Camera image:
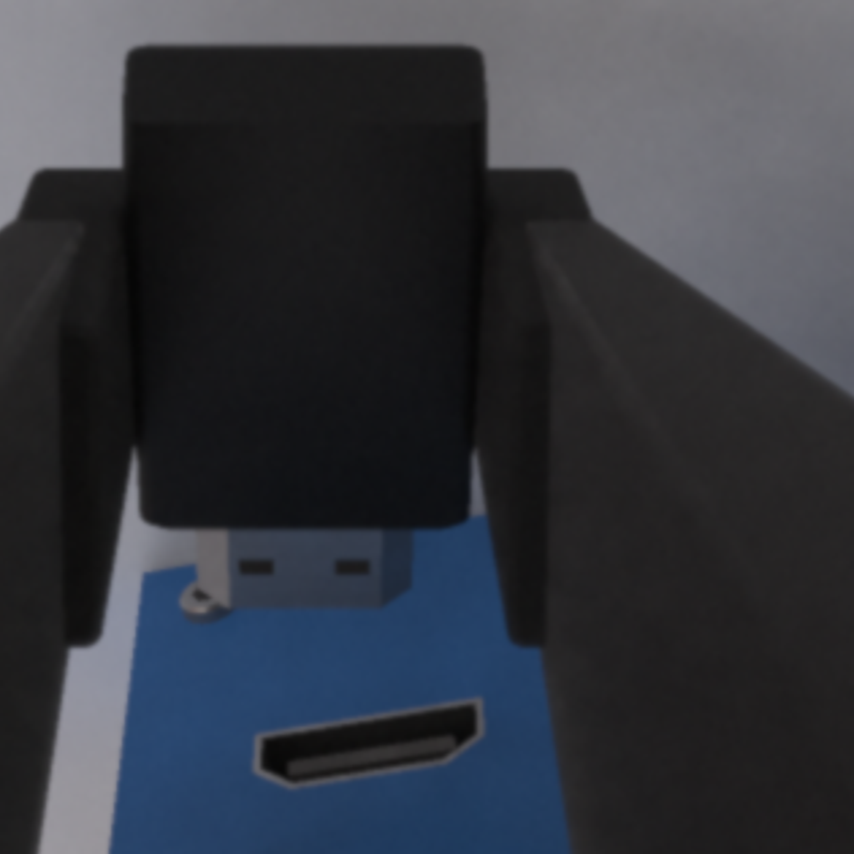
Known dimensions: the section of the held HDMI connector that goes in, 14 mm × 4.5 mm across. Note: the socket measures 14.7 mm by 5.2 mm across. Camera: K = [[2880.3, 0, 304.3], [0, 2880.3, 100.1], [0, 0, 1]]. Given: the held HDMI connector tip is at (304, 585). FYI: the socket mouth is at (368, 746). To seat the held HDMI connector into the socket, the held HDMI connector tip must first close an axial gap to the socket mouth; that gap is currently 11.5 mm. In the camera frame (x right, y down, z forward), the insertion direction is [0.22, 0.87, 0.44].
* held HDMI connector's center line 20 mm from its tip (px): (304, 366)
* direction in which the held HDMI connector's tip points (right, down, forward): [0.00, 0.78, 0.63]
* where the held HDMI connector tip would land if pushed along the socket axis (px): (342, 721)
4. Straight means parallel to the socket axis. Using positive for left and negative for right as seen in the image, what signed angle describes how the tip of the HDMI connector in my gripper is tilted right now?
10.3°
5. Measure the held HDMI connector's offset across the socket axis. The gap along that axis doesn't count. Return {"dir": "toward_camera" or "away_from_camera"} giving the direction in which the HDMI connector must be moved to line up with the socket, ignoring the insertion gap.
{"dir": "toward_camera"}
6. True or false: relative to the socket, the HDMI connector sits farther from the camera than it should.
True
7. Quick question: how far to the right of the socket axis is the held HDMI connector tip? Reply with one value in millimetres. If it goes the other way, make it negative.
-1
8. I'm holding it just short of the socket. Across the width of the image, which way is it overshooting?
To the left.
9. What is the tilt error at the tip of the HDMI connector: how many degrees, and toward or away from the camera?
14.5° away from the camera
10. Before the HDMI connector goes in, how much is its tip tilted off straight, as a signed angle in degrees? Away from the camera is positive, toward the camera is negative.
+14.5°
